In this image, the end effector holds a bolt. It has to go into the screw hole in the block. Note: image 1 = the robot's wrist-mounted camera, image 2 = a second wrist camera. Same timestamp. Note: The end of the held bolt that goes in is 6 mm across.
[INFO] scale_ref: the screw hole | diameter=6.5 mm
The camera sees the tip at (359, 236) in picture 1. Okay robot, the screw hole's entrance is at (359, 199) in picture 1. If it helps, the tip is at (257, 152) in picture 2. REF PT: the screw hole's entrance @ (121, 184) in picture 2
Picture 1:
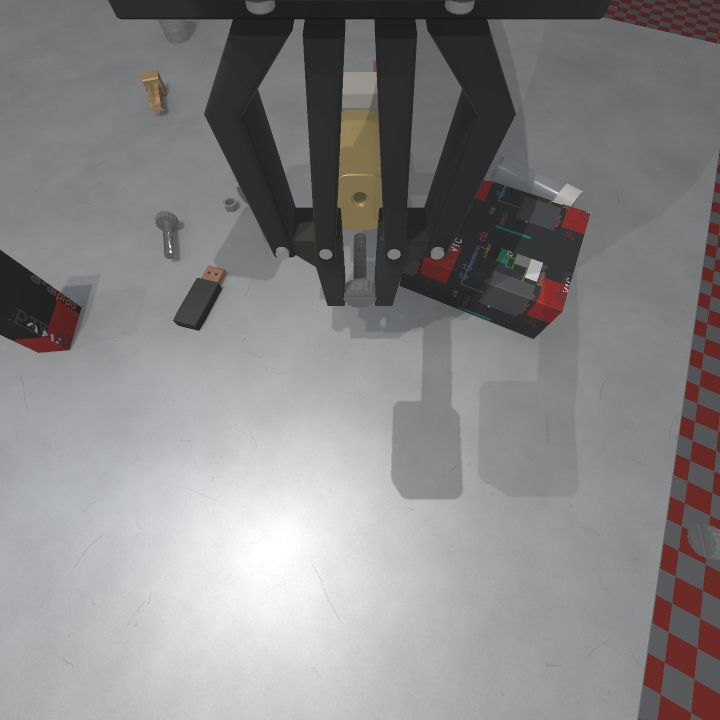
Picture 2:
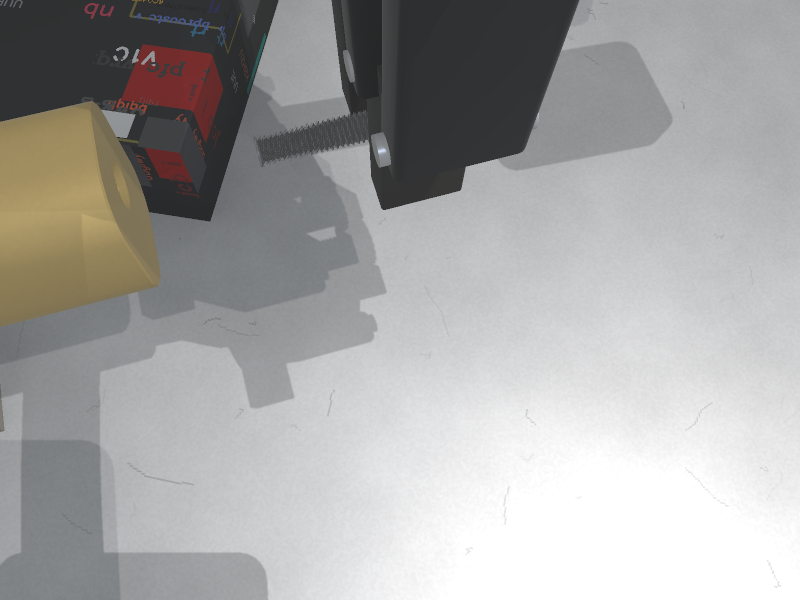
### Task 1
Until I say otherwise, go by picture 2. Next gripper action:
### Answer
It's lined up and straight, so push it straight in.
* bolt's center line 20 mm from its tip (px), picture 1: (359, 270)
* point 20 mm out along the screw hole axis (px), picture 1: (359, 229)
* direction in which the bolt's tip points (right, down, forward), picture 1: [0.00, -0.92, 0.40]
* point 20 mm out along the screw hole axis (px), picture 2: (231, 158)
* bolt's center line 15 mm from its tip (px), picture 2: (336, 133)
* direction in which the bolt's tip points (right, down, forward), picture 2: [-0.96, 0.26, -0.11]
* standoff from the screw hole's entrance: 24.7 mm
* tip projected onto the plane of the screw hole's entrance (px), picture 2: (121, 185)
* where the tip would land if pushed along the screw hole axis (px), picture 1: (359, 199)
